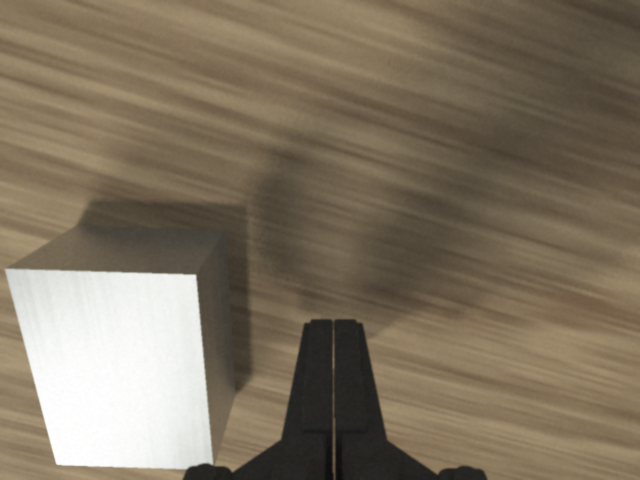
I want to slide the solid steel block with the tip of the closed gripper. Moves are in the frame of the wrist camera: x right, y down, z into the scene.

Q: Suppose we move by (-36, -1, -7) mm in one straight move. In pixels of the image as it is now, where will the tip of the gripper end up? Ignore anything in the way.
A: (200, 360)

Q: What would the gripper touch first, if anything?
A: The solid steel block

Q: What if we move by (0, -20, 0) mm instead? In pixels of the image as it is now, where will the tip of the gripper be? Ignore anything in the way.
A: (333, 283)

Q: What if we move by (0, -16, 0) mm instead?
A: (333, 299)
